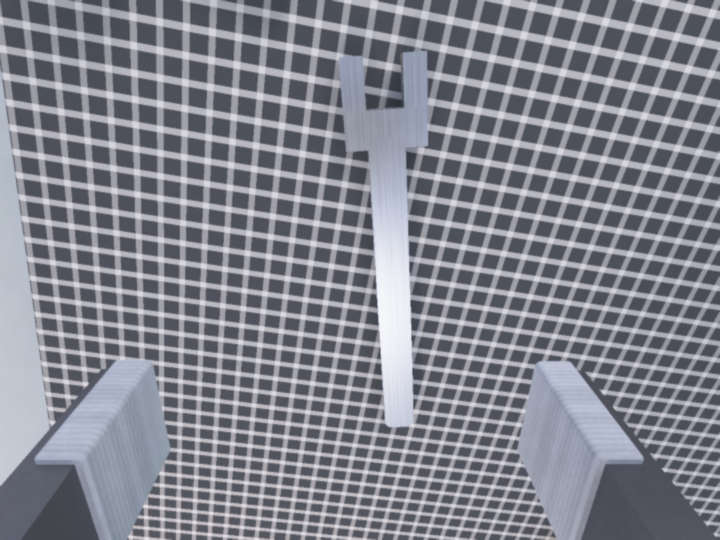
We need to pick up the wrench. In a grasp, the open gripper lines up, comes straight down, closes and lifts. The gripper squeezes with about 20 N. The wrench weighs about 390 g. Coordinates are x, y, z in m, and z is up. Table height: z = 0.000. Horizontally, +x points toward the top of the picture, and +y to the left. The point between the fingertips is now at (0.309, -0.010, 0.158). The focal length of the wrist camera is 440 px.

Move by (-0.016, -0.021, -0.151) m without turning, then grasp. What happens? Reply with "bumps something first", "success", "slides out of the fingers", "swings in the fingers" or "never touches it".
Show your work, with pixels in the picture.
Open fingertips: (315, 240) and (459, 241)
Their height above the table: 0.007 m
Way in: clear.
The fingers overlap it by 0.004 m from their tips.
Width at the pads: 0.019 m
Once gripped, the pads press on it head-on.
Weight: about 390 g
Center of mass: (391, 253), 0.008 m horizontally from the middle of where it's gripped
The pads can hold that.
Answer: success

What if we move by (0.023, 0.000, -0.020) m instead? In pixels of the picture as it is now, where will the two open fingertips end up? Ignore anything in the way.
(178, 274) and (509, 276)

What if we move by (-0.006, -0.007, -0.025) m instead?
(227, 361) and (513, 362)

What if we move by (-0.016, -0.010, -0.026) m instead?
(243, 388) and (517, 389)

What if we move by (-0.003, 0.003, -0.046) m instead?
(213, 315) and (462, 316)

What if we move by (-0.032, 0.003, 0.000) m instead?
(175, 509) and (495, 508)

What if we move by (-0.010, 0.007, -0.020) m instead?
(173, 387) and (468, 388)
